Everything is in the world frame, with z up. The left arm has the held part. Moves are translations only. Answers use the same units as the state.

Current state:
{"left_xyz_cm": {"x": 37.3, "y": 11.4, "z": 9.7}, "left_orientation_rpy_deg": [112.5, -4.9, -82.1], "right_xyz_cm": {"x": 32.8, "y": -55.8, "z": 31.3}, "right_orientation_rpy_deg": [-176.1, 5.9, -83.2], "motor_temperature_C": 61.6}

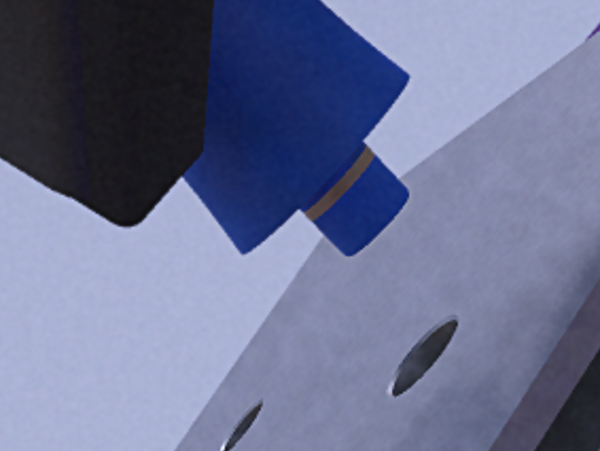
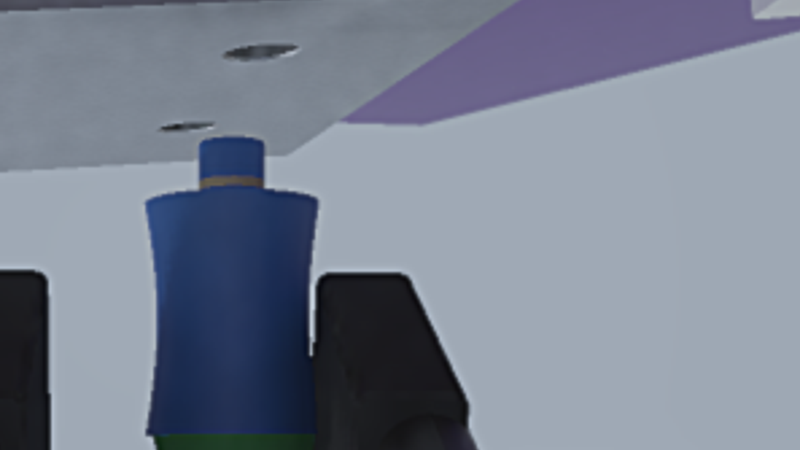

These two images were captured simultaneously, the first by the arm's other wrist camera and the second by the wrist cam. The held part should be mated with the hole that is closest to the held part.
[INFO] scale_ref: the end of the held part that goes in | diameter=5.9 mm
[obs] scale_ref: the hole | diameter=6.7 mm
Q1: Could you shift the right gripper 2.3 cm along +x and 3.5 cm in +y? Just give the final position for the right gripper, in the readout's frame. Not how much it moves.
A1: {"x": 35.1, "y": -52.3, "z": 31.3}

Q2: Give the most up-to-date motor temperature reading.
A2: 61.6 C
